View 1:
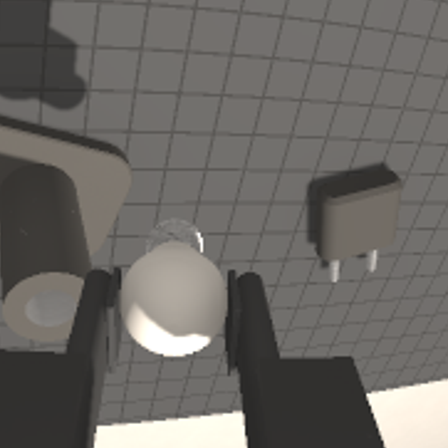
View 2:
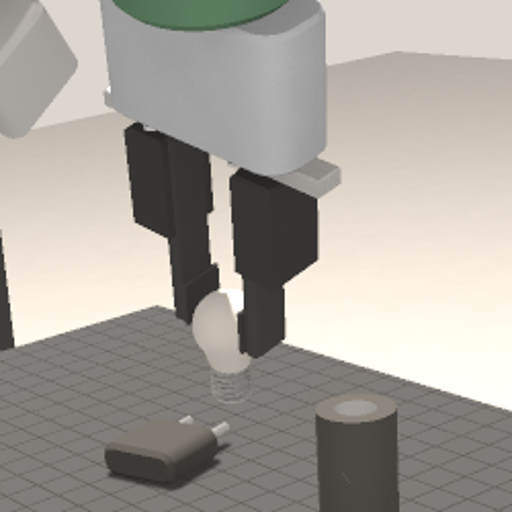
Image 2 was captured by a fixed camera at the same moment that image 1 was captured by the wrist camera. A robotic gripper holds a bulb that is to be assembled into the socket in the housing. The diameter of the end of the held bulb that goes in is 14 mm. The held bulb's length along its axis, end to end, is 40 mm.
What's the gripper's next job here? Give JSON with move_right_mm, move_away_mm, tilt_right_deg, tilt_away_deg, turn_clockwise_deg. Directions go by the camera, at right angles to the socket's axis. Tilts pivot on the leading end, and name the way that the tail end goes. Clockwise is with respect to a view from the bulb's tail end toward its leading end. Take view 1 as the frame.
{"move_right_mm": -36.2, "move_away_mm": 20.2, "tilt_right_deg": 12, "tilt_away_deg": 17, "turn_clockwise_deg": 0}

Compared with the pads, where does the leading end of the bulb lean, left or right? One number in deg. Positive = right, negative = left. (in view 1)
0
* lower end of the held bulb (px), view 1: x=175, y=242
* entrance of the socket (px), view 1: x=51, y=308
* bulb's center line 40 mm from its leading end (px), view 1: x=173, y=330
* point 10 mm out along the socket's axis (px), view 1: x=54, y=335
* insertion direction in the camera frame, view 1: [-0.23, -0.62, 0.75]
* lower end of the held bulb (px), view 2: x=232, y=391
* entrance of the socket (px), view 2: x=355, y=407
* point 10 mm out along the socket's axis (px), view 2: x=354, y=380
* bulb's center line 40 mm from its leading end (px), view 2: x=225, y=297
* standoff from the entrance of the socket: 0.0070 m
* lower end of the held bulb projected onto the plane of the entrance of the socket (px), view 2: x=233, y=410
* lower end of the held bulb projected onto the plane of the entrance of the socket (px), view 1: x=168, y=225

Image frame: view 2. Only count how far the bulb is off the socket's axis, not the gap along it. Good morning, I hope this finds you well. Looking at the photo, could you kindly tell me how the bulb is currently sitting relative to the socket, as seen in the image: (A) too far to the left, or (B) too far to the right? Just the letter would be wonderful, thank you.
A
